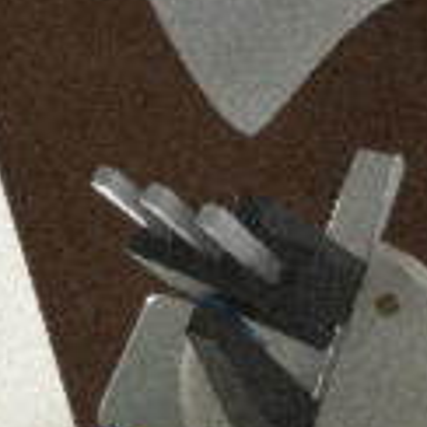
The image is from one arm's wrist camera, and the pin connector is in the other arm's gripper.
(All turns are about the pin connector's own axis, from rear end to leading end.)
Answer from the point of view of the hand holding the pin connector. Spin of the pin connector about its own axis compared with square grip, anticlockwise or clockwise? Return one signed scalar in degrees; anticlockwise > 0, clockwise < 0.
9
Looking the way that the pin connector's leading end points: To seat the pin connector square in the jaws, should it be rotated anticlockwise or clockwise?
Clockwise
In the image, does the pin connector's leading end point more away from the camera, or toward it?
Toward
